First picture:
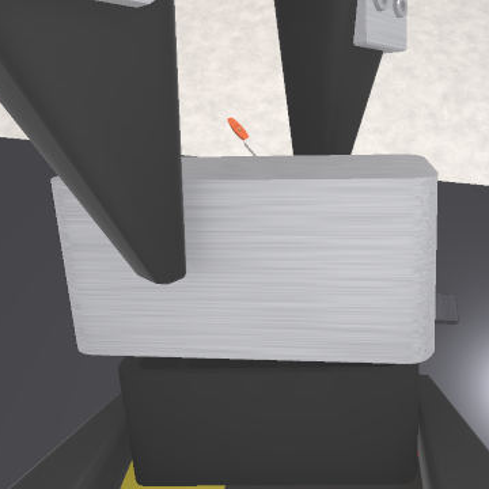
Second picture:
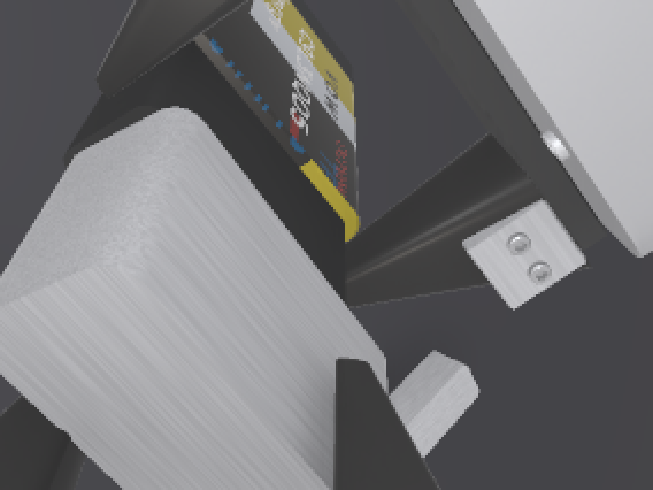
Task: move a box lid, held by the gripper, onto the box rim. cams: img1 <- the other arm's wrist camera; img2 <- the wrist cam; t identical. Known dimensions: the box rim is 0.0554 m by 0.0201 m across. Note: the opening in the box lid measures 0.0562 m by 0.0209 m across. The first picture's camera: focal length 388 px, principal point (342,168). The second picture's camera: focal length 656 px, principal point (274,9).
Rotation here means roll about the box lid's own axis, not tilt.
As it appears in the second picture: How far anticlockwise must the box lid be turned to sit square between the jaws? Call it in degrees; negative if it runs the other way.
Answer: -31
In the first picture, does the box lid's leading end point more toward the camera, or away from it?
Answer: Away
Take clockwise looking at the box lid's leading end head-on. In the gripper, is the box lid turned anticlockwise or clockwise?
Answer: Clockwise
